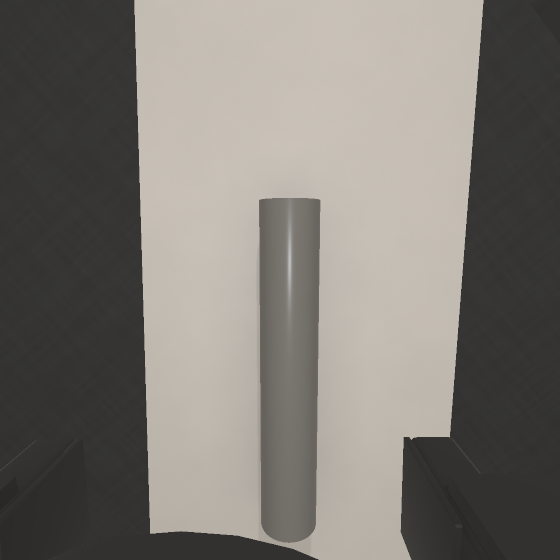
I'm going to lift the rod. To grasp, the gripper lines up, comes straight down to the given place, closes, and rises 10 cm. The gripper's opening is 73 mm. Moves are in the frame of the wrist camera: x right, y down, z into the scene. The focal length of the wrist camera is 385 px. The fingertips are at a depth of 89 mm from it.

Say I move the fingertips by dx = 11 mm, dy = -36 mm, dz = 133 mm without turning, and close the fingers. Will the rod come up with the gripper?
No

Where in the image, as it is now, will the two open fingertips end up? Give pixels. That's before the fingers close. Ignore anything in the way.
(221, 300) and (348, 299)

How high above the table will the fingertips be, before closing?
37 mm
